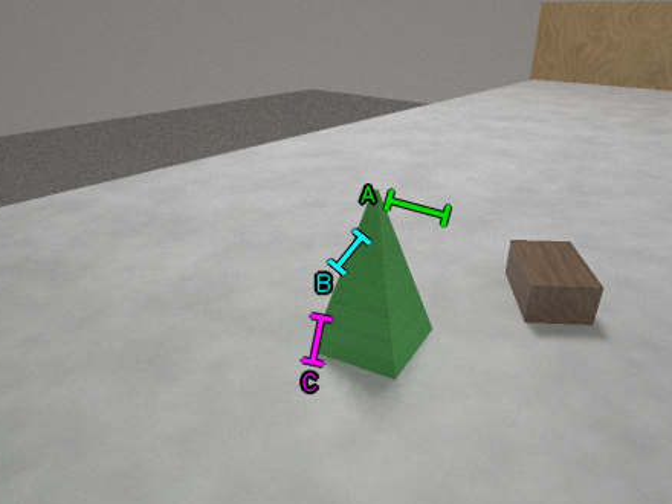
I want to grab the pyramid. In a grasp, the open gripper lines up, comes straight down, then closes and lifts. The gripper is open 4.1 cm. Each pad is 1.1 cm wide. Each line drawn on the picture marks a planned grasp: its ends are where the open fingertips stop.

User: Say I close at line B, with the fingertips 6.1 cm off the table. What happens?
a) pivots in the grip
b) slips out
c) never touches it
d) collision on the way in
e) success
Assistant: e
